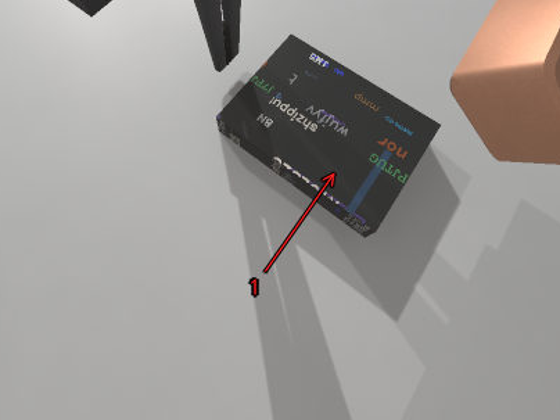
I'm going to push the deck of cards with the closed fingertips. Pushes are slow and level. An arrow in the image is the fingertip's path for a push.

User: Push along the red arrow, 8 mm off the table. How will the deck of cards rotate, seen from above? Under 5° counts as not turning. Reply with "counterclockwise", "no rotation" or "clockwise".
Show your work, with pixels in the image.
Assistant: The push goes from (265, 271) to (333, 174).
In the image, it goes mostly up.
The center of mass is at (325, 128).
The push's line passes right of the center of mass.
Pushing up, right of the center of mass, turns it counterclockwise.
Answer: counterclockwise
